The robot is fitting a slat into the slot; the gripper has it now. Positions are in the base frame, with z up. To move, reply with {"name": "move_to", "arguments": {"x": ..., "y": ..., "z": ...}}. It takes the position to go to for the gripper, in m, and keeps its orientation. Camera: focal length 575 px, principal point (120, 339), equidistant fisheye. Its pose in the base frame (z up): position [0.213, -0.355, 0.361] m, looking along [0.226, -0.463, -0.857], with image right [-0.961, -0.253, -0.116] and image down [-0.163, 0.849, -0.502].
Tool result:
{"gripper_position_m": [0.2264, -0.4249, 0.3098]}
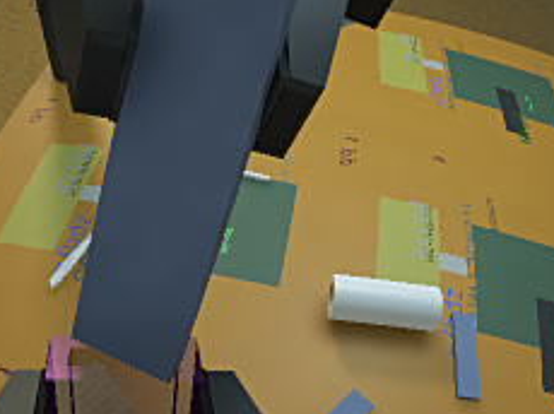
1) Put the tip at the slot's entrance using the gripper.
{"name": "move_to", "arguments": {"x": 0.2271, "y": -0.4259, "z": 0.3068}}
